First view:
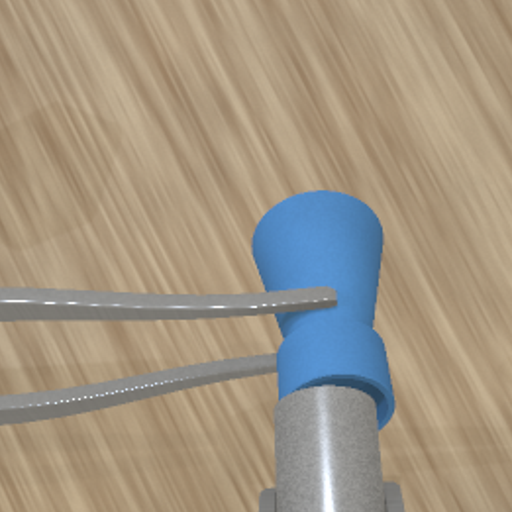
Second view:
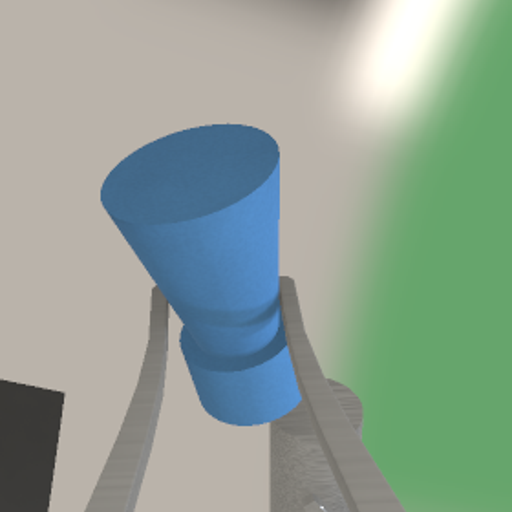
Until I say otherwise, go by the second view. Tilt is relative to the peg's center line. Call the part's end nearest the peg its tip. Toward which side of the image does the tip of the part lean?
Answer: Right

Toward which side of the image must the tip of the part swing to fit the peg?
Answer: Left

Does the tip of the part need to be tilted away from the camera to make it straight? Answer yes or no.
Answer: no

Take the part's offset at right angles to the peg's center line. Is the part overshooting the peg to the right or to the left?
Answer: left

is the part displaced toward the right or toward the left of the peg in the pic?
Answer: toward the left

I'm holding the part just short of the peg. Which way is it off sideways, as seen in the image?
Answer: Left.
